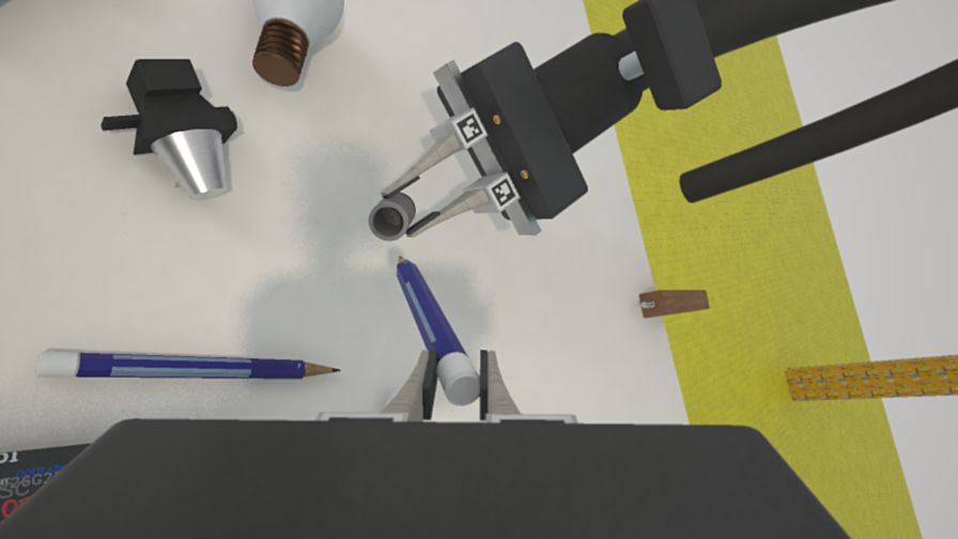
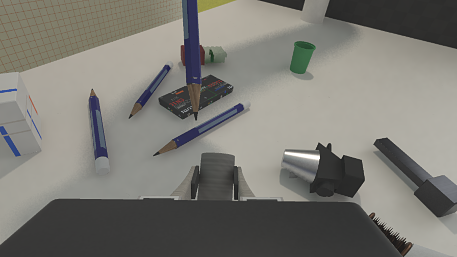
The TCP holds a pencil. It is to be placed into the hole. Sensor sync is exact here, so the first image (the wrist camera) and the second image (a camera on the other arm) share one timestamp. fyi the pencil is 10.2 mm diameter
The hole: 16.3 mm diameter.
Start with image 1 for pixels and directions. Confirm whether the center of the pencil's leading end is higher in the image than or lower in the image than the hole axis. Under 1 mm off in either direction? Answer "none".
Lower
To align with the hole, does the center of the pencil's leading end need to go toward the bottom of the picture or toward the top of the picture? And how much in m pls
0.0132 m up
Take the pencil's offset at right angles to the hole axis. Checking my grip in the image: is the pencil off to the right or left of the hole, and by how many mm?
Right, 8.7 mm
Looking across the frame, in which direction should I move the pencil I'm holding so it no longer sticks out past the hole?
To the left.
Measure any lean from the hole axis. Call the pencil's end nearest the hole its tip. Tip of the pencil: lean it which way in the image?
Right
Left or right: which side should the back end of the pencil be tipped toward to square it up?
Left
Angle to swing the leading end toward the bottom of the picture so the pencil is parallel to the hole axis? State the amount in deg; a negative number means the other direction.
-1
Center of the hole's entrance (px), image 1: (388, 221)
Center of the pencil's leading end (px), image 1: (399, 257)
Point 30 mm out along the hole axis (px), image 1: (377, 235)
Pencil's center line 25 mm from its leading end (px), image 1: (406, 271)
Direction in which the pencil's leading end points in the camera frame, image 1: [-0.27, -0.28, 0.92]
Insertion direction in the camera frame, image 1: [0.01, -0.30, 0.95]
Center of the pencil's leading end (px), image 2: (196, 120)
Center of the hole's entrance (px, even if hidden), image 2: (218, 154)
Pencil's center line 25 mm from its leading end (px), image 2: (194, 81)
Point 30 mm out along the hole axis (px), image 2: (221, 109)
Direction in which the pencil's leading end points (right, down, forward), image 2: [0.05, 1.00, 0.02]
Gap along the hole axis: 0.0208 m
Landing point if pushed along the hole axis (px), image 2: (192, 152)
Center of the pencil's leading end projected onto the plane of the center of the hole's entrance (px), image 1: (405, 246)
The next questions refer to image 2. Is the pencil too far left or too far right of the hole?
left
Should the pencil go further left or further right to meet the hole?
right
